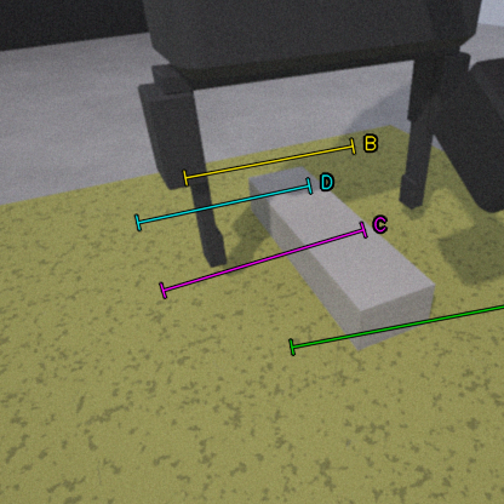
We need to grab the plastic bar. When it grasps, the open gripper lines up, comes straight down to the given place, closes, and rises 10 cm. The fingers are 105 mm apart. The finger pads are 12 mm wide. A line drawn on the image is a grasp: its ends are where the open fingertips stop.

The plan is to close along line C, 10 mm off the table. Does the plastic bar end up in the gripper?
Yes
